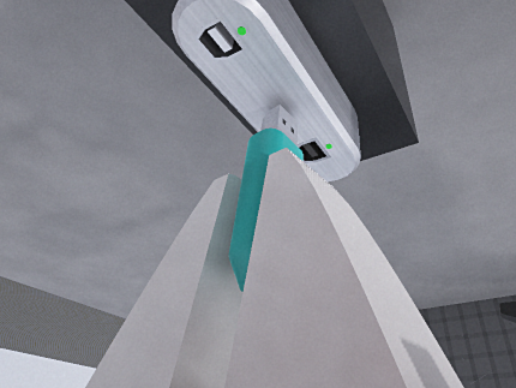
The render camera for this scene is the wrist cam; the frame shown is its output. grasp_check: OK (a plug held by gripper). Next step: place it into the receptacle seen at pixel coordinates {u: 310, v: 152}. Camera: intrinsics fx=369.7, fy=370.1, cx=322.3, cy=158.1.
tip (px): [278, 119]
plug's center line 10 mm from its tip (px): [276, 143]
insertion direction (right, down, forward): [0.00, -0.77, 0.64]
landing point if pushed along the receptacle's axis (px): [279, 113]

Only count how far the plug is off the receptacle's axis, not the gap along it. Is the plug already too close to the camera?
Yes

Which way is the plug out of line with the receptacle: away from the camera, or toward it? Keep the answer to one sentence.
It is out of line toward the camera.

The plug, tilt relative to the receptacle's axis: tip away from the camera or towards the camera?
away

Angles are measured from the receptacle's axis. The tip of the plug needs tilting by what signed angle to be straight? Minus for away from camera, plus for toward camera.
+5°

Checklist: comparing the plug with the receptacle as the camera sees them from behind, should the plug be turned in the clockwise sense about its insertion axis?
Yes

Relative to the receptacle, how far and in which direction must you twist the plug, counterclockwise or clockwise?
Twist it 7° clockwise.
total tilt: 6°
